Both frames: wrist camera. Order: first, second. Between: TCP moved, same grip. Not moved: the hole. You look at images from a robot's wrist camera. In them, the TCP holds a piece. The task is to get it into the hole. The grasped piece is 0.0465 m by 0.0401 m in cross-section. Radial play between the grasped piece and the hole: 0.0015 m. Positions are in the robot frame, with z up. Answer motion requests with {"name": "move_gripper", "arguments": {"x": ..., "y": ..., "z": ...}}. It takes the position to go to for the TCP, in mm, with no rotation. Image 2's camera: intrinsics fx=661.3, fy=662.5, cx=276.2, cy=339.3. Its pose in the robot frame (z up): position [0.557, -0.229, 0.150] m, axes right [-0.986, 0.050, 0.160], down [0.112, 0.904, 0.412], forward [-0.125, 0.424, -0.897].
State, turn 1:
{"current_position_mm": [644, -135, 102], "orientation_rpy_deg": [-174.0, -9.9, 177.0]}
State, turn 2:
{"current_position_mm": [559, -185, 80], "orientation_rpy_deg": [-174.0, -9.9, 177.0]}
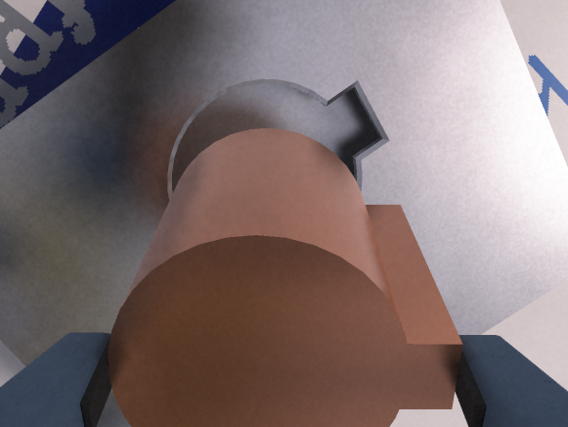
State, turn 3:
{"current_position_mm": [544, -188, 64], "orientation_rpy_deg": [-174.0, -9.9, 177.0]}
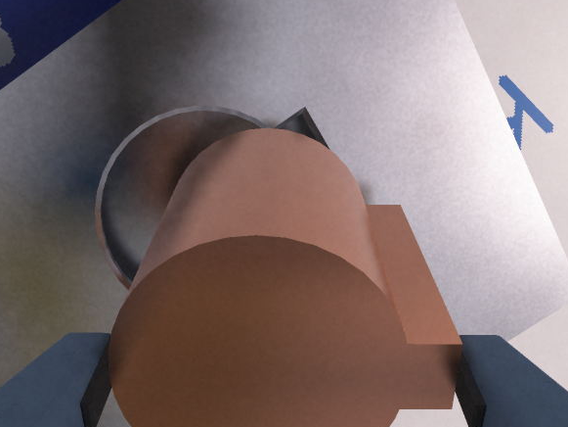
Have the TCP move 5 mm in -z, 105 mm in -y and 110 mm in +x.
{"name": "move_gripper", "arguments": {"x": 654, "y": -293, "z": 59}}
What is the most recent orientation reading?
[-174.0, -9.9, 177.0]
